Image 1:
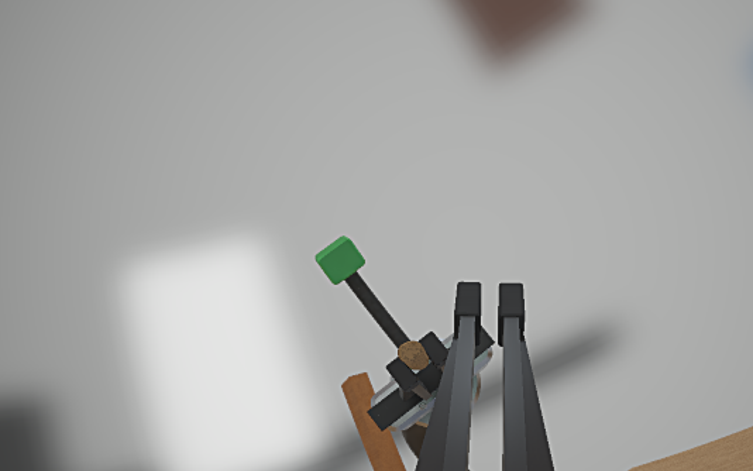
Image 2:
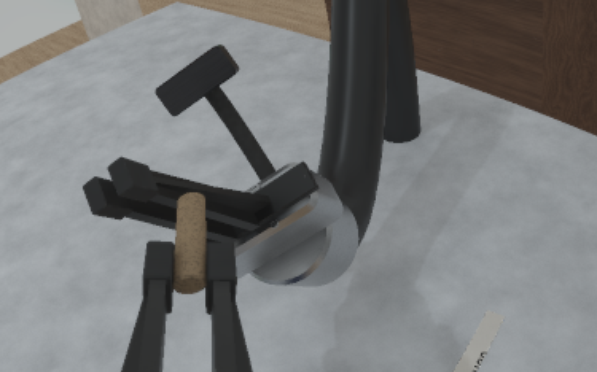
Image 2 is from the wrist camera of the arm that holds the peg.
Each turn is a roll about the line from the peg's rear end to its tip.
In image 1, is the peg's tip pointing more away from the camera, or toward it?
toward
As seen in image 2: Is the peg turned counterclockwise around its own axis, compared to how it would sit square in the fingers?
yes
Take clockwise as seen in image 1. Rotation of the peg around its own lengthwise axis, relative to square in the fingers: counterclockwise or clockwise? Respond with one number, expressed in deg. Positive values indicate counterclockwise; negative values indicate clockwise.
-15.7
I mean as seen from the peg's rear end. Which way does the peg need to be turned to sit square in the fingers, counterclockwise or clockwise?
clockwise
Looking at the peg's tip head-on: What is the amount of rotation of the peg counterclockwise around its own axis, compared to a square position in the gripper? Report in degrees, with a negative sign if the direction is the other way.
-15.7
